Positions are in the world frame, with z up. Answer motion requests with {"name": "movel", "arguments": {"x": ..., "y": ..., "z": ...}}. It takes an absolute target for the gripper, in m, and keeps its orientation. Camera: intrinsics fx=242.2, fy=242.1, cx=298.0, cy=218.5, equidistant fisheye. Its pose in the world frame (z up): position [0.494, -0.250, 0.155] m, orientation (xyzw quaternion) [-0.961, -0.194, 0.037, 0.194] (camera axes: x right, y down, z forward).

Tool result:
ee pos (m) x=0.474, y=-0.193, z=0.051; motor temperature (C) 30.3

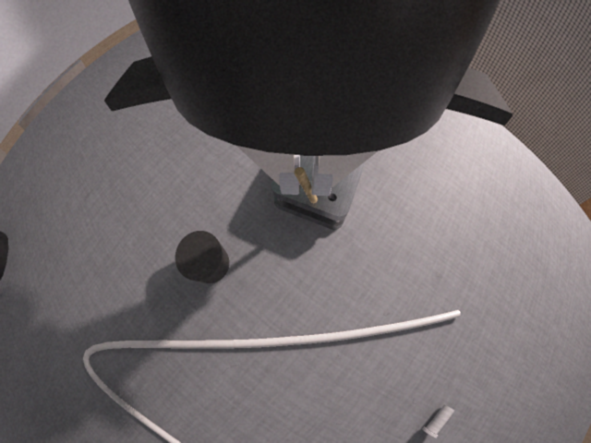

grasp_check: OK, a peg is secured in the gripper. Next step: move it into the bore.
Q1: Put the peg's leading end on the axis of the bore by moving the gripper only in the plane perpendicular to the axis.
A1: {"name": "movel", "arguments": {"x": 0.484, "y": -0.185, "z": 0.051}}
